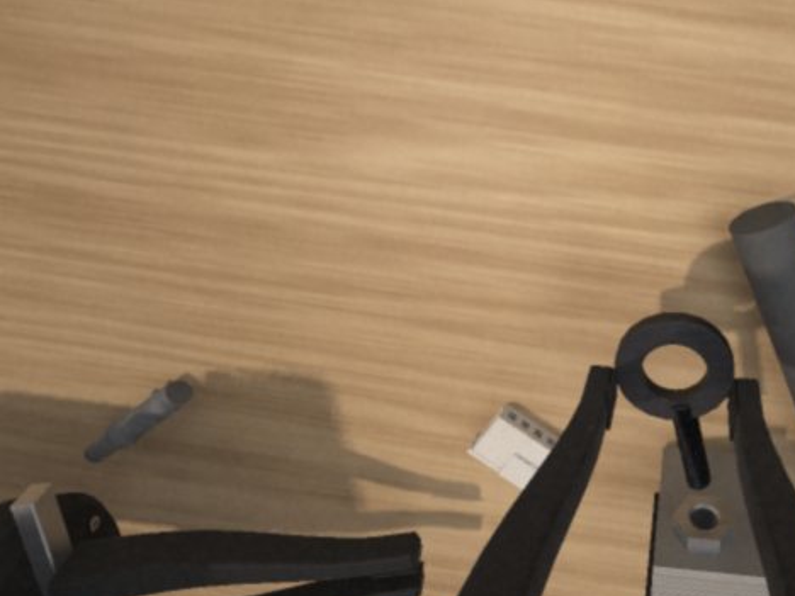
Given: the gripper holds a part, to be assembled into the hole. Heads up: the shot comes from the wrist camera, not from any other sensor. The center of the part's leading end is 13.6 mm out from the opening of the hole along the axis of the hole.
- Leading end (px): (699, 481)
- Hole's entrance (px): (704, 516)
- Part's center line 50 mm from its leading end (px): (670, 349)
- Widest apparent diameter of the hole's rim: 28 px
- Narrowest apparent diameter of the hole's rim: 21 px
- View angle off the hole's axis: 44°
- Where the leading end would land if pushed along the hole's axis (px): (696, 514)
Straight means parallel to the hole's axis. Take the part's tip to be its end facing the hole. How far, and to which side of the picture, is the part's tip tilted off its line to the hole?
14° to the right
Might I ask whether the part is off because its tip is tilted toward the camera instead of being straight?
No
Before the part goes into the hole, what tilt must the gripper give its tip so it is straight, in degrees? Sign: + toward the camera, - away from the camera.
+4°
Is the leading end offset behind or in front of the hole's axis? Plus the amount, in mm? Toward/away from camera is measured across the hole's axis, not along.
Behind, 0.4 mm
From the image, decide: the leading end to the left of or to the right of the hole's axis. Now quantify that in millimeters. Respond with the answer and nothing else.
Left, 2.6 mm
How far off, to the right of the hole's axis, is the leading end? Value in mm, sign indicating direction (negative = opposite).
-2.6
